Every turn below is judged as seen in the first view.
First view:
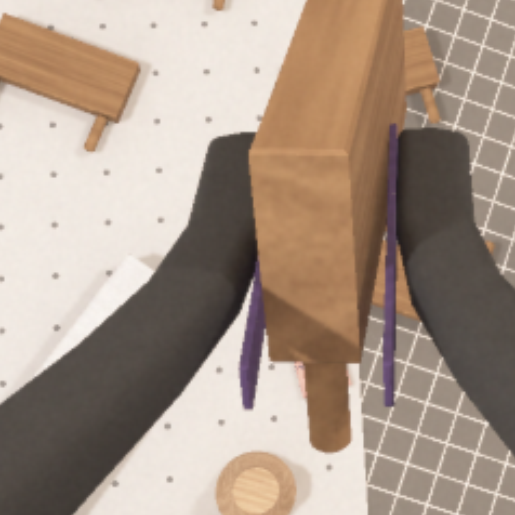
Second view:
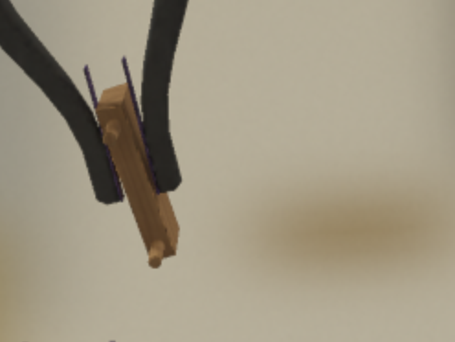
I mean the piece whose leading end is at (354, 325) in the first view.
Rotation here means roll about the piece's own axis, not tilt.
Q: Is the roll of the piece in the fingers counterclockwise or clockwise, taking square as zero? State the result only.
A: clockwise
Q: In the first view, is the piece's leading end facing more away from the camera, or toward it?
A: away
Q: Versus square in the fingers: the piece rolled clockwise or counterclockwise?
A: clockwise
